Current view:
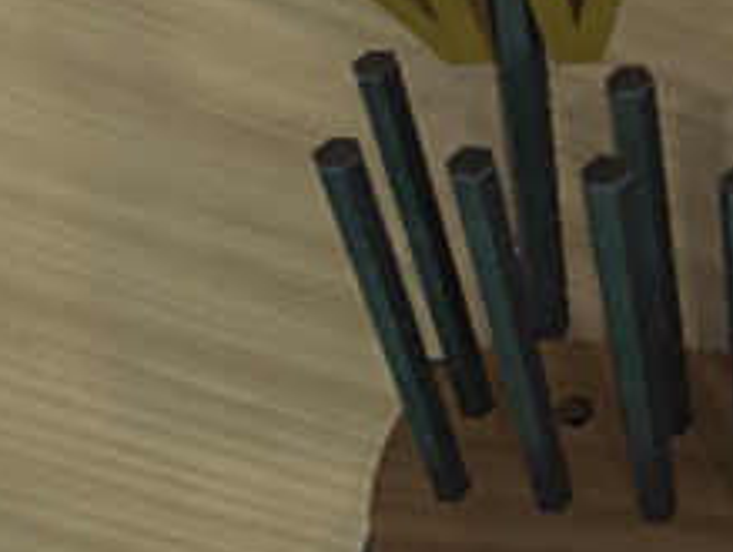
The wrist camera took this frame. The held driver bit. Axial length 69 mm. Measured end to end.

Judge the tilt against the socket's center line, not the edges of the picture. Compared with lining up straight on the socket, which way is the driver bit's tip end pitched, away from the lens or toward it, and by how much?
Away from the lens, 5°

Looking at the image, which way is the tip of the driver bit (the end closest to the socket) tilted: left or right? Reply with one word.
left

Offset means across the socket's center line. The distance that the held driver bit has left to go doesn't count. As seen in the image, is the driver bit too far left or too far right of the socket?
Too far left
